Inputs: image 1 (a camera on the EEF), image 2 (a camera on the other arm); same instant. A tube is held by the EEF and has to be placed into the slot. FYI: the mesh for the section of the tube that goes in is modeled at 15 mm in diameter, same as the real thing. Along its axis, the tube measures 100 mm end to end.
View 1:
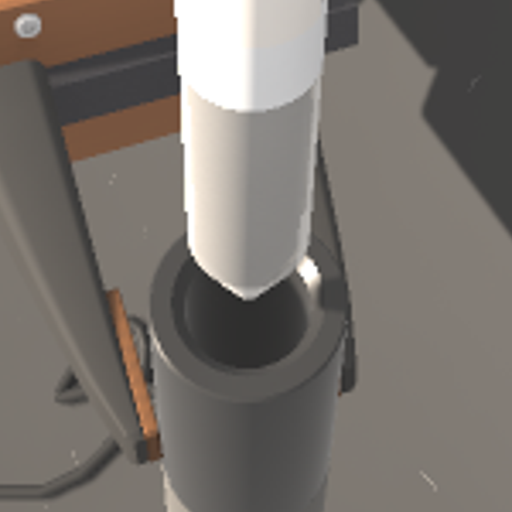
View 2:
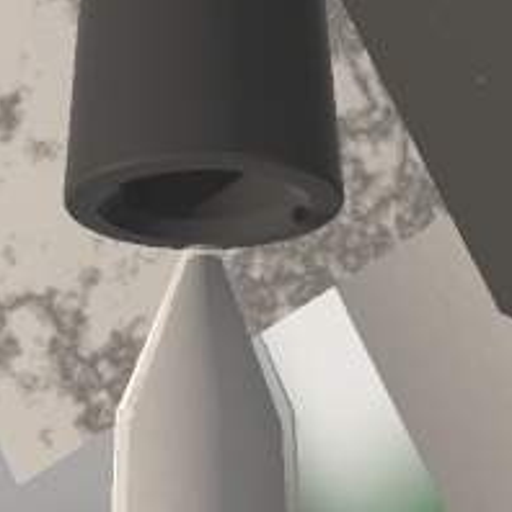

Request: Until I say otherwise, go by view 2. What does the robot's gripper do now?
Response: It's lined up and straight, so slide it straight in.
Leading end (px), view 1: [248, 285]
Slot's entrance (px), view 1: [248, 299]
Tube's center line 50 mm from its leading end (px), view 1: [251, 45]
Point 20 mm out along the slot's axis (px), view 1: [249, 219]
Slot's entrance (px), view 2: [204, 209]
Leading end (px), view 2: [204, 250]
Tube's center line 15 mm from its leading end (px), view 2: [205, 435]
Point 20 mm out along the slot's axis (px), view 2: [205, 451]
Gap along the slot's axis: 3.9 mm
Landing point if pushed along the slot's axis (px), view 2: [204, 209]
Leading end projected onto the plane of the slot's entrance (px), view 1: [248, 299]
